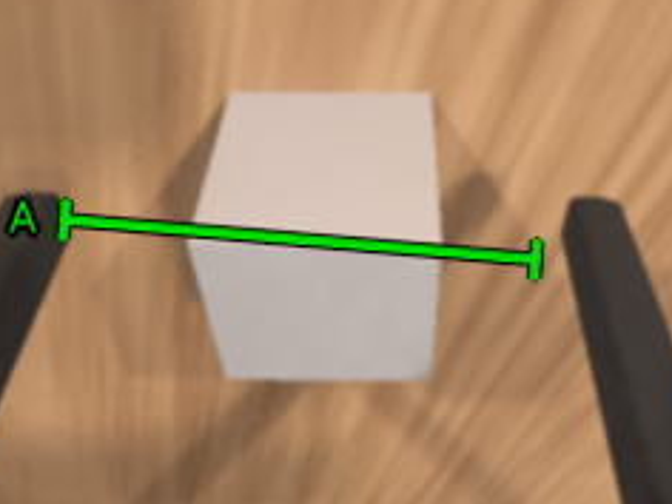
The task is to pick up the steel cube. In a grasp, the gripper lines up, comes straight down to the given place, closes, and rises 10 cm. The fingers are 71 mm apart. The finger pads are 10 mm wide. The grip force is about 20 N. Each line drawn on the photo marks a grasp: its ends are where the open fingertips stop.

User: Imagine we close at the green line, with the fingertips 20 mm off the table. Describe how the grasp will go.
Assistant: It's held firmly, and lifts cleanly.
